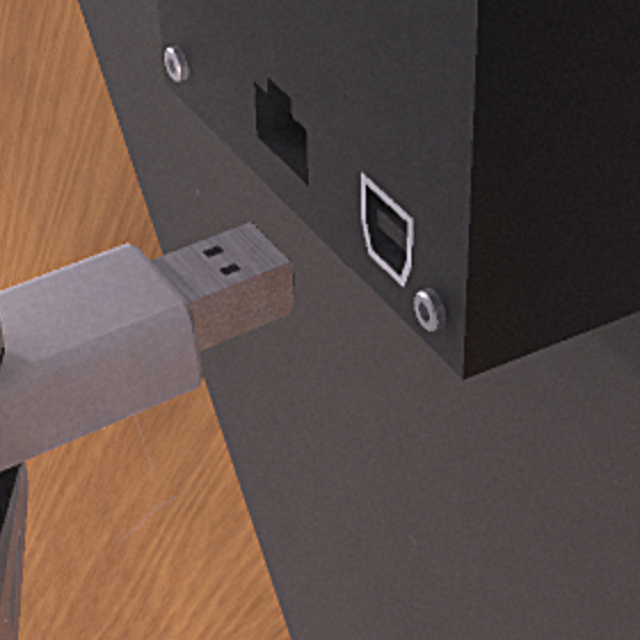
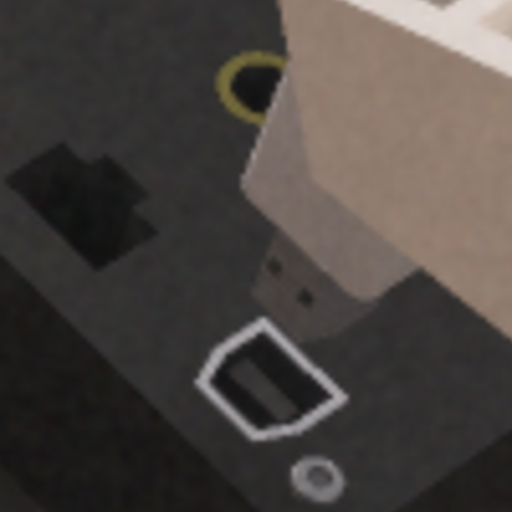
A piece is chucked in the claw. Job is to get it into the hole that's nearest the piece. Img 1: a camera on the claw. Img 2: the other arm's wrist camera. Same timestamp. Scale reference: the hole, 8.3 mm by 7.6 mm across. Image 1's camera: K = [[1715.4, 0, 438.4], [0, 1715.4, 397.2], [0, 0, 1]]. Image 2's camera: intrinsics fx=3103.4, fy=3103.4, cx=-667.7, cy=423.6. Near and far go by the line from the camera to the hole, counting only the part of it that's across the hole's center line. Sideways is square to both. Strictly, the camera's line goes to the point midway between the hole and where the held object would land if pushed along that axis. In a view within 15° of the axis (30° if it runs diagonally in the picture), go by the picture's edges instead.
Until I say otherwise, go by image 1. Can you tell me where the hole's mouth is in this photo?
[386, 233]

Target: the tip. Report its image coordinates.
[276, 269]

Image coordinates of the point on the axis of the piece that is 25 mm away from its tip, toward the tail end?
[43, 362]

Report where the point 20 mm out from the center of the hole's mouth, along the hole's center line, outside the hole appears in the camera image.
[211, 292]

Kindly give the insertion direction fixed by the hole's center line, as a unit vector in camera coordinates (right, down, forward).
[0.84, -0.33, 0.42]

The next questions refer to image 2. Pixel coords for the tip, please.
[307, 297]

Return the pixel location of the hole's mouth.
[265, 385]

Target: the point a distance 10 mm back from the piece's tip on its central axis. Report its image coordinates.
[337, 228]

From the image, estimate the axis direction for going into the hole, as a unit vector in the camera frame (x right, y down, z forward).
[0.00, 0.53, 0.85]

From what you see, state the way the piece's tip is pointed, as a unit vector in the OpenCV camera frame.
[0.04, 0.50, 0.87]

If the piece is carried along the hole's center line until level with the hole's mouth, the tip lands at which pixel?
[266, 384]

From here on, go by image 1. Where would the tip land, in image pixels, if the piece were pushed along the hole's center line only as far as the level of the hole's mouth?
[386, 232]

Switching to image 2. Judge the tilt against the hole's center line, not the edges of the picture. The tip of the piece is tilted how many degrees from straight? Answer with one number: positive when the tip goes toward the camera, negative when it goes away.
-3°

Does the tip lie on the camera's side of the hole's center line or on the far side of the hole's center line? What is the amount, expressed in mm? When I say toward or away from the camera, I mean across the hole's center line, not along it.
0 mm

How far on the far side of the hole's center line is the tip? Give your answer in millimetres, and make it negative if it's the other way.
0
